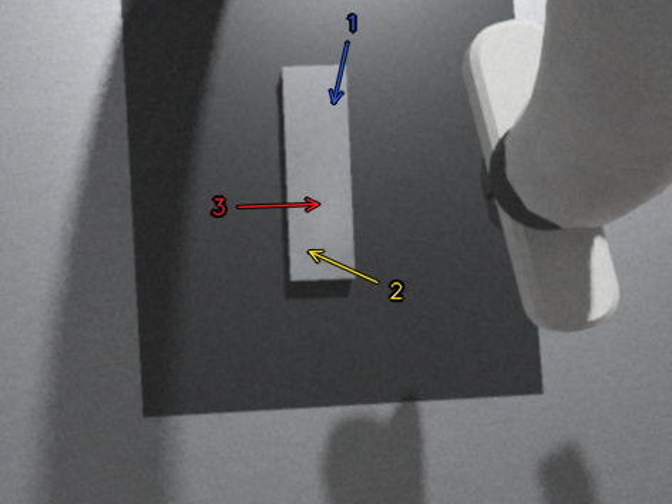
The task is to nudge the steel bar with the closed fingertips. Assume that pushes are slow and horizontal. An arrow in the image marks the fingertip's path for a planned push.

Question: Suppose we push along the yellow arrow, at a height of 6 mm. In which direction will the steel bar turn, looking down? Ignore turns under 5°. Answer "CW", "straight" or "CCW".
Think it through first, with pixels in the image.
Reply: The push goes from (377, 282) to (309, 251).
In the image, it goes mostly left.
The center of mass is at (317, 173).
The push's line passes below the center of mass.
Pushing left, below the center of mass, turns it clockwise.
Answer: CW
